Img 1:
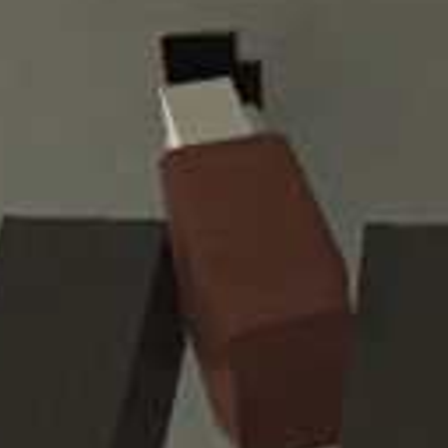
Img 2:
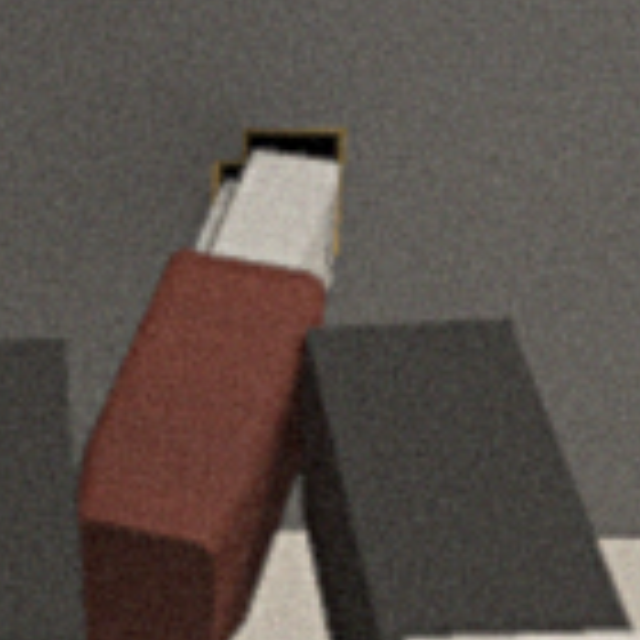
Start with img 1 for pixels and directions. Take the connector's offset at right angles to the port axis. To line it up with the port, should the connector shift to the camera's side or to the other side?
the camera's side

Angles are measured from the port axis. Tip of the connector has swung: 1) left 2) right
1
